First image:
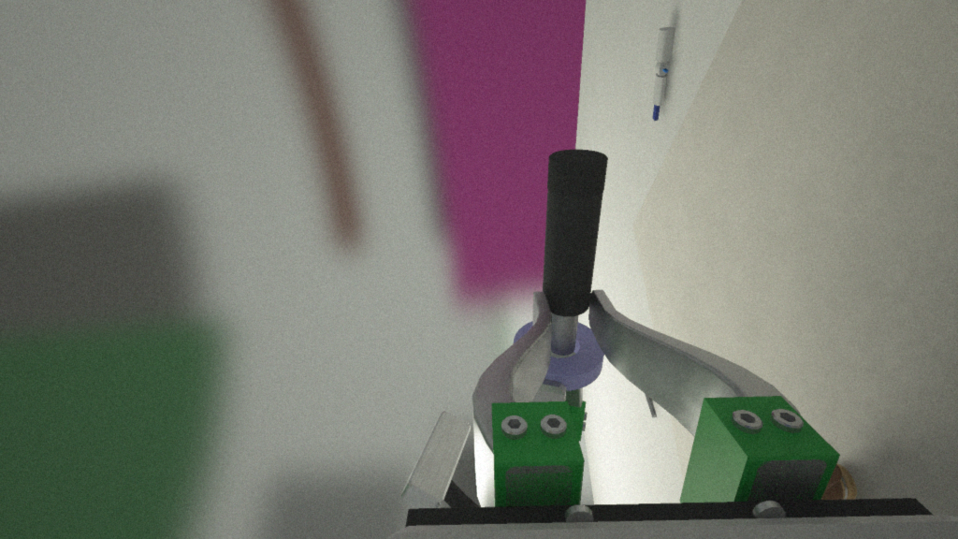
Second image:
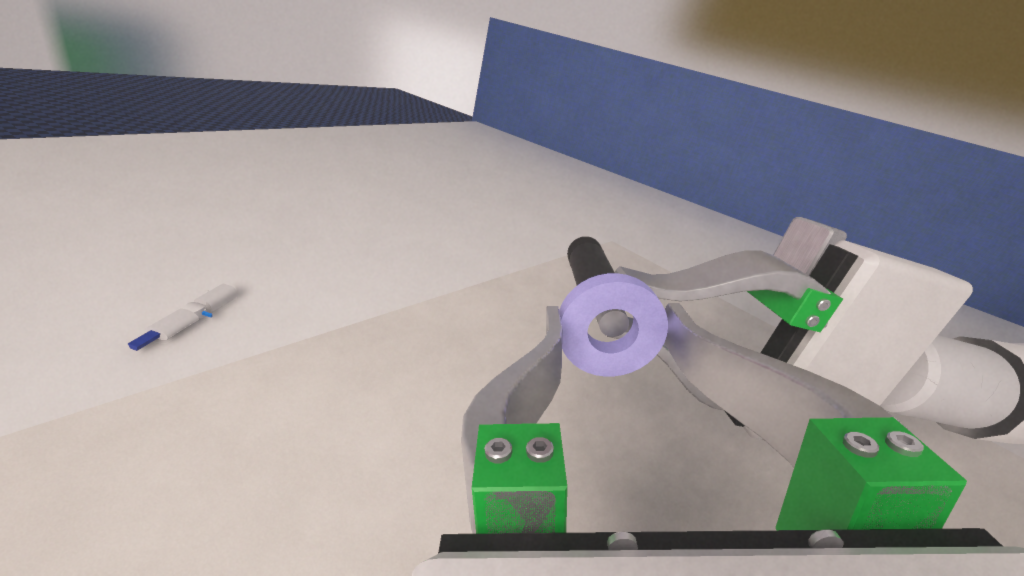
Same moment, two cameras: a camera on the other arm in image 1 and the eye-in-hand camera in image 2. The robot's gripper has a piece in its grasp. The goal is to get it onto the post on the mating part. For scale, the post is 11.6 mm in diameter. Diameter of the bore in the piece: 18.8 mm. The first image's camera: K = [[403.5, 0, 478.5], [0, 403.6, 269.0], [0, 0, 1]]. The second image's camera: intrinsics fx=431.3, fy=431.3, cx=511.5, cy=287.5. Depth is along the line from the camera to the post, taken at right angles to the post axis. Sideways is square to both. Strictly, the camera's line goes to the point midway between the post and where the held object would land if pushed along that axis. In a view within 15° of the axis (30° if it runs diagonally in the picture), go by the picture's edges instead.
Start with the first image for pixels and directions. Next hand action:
It's lined up and straight, so slide it straight on.
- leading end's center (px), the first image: (558, 343)
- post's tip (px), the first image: (561, 346)
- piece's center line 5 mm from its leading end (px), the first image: (557, 352)
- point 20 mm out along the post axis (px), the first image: (558, 380)
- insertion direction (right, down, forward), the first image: [-0.03, -0.87, -0.49]
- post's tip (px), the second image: (614, 324)
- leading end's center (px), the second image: (608, 320)
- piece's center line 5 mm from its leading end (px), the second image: (611, 327)
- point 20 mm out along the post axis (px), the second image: (625, 352)
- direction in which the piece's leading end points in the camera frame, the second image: [0.01, -0.41, 0.91]
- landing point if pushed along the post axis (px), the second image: (608, 320)
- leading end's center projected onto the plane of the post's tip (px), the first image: (558, 342)
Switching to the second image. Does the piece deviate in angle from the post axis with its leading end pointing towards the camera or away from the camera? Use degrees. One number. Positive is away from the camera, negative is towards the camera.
0
